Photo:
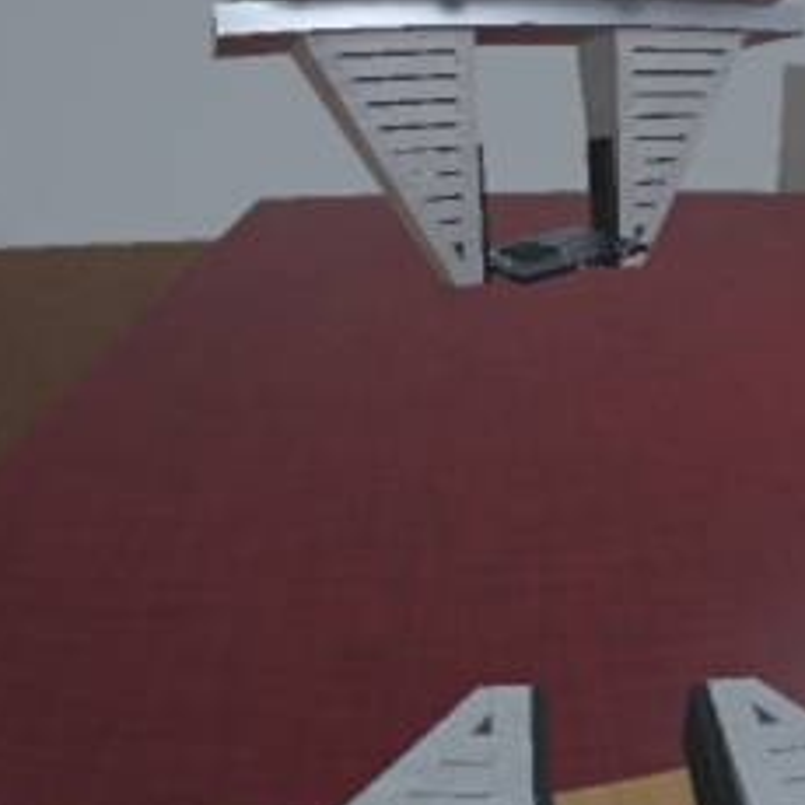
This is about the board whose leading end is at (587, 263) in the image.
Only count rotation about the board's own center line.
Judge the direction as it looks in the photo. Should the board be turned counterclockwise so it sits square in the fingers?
No
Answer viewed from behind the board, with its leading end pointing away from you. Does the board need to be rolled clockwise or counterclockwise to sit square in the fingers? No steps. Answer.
Counterclockwise
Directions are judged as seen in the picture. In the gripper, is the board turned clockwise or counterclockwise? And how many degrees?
Counterclockwise, 8°
